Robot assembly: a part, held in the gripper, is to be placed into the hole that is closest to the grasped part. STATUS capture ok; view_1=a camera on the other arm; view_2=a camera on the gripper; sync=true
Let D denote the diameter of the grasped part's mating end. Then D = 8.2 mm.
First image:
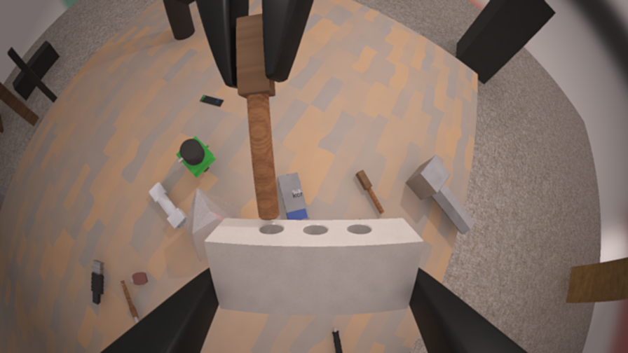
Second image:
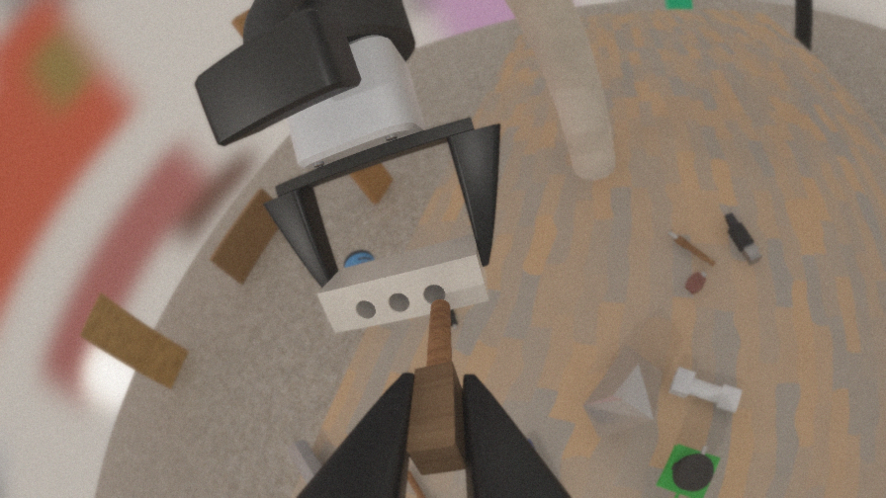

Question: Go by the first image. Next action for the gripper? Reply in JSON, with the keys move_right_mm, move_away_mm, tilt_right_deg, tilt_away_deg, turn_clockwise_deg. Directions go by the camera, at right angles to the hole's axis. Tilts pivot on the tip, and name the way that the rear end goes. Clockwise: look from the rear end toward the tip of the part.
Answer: {"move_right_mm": 0.4, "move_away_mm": -5.0, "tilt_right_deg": 4, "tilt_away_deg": -2, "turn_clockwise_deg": 0}
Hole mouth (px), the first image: (271, 228)
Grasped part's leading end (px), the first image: (269, 217)
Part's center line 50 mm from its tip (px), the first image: (257, 84)
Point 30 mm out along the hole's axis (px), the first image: (267, 146)
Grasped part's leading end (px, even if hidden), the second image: (440, 306)
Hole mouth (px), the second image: (434, 295)
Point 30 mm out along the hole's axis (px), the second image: (425, 333)
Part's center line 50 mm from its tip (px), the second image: (438, 387)
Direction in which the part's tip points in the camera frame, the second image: [0.00, -0.31, 0.95]
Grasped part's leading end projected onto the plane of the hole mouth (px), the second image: (441, 304)
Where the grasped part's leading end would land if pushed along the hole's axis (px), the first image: (269, 223)
